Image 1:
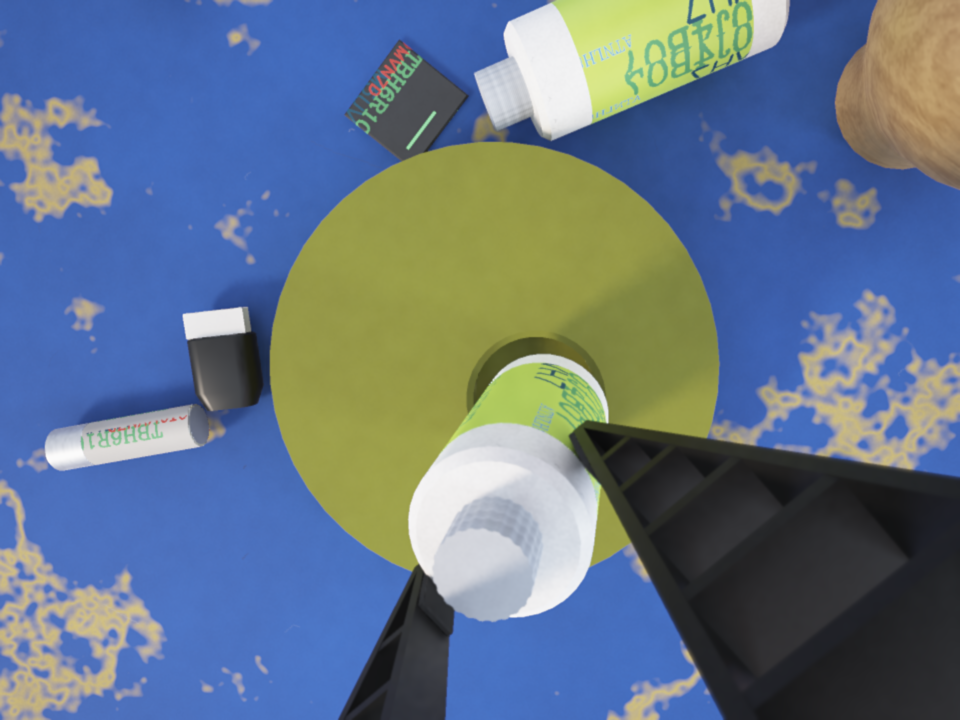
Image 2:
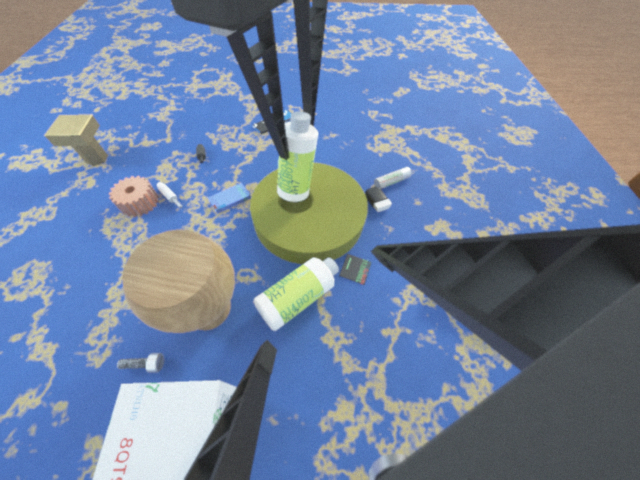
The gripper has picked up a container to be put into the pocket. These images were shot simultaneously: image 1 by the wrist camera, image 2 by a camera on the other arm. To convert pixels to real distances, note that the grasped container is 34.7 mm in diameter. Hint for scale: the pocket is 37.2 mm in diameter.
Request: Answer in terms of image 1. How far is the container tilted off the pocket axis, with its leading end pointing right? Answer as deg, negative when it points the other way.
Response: +9
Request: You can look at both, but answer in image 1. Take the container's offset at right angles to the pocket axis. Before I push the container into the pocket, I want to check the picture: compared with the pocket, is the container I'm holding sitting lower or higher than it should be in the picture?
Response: lower
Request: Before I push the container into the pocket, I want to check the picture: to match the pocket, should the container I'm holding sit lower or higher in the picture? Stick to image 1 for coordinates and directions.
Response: higher
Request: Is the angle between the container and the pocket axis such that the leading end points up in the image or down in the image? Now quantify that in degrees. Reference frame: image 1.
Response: 8 degrees up
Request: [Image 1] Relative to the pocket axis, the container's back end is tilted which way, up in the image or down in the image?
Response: down
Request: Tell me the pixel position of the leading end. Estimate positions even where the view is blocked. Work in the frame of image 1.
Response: [545, 412]
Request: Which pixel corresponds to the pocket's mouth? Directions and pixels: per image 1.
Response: [535, 400]
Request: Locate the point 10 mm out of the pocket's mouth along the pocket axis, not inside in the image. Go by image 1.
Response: [536, 406]
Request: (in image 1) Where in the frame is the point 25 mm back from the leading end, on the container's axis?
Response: [533, 445]
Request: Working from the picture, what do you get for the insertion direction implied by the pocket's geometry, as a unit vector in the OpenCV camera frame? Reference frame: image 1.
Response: [0.06, -0.12, 0.99]
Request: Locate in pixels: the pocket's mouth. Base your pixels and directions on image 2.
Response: [295, 199]
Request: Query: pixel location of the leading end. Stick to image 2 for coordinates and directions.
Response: [292, 192]
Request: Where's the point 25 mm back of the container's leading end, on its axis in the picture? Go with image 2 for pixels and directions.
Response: [294, 173]
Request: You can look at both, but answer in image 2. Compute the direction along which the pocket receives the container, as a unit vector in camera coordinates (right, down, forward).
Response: [-0.02, 0.53, 0.85]
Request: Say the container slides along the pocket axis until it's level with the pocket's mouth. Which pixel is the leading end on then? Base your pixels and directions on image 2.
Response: [293, 198]
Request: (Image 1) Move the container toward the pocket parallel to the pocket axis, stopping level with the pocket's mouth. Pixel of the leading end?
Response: [544, 405]
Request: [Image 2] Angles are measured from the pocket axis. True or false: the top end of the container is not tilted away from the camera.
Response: False
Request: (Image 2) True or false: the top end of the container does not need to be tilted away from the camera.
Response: True
